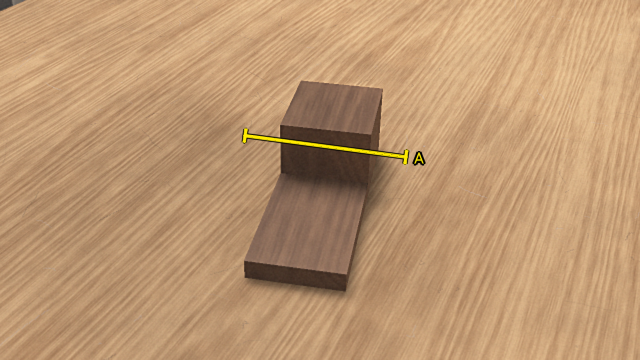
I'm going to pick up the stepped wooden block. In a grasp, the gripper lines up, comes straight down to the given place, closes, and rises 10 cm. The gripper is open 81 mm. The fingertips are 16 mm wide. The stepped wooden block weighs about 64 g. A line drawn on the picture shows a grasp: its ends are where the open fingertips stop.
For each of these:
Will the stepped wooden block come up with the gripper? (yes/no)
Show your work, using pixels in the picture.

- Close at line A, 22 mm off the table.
Open fingertips: (245, 135) and (405, 157)
Way in: clear.
The fingers overlap it by 15 mm from their tips.
Width at the pads: 43 mm
Once gripped, the pads press on it head-on.
Weight: about 64 g
Center of mass: (327, 159), 1 mm horizontally from the middle of where it's gripped
The pads can hold that.
Answer: yes
